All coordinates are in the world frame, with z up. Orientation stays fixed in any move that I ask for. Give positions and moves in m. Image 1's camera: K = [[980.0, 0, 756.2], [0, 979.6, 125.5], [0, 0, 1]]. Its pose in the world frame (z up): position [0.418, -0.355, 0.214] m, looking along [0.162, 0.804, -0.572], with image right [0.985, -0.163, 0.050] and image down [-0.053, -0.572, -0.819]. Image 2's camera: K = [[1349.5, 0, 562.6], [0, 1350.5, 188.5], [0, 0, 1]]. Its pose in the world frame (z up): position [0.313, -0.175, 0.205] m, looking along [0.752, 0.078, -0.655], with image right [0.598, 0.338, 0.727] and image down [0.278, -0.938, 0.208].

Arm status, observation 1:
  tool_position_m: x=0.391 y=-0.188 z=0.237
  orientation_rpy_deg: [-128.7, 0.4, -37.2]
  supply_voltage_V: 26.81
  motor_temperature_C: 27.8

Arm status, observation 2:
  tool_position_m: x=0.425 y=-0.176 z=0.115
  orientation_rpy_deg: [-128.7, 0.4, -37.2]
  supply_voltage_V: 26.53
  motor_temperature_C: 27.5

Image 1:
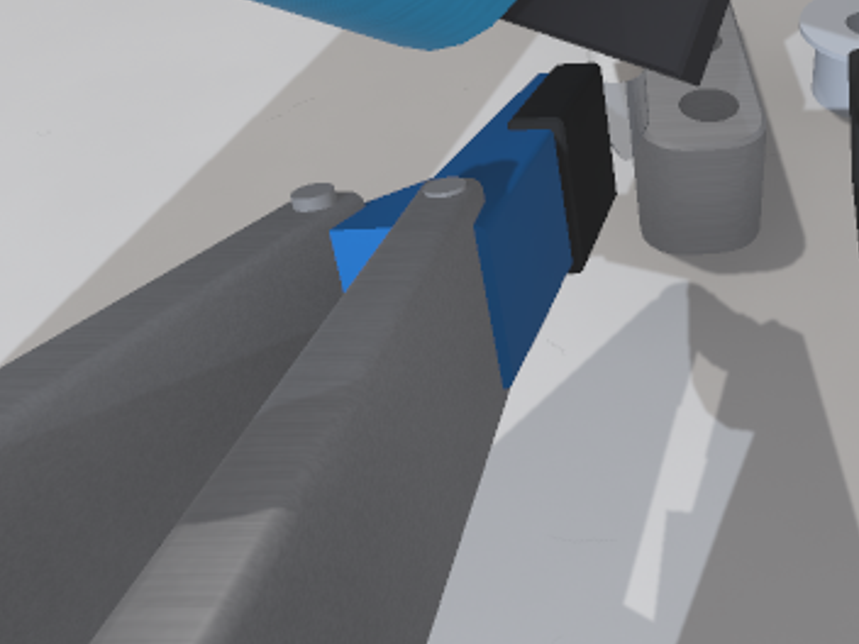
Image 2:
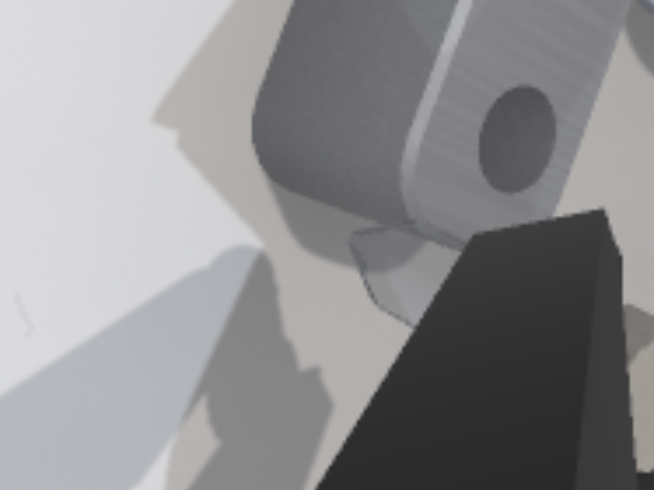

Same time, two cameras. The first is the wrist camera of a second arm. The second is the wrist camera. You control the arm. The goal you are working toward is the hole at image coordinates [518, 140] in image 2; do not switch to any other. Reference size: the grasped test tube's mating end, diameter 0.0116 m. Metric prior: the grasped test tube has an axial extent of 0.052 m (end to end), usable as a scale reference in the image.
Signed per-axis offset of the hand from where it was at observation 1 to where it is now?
x=0.034 y=0.012 z=-0.122
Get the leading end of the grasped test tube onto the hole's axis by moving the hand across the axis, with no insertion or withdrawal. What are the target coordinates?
x=0.446 y=-0.156 z=0.115
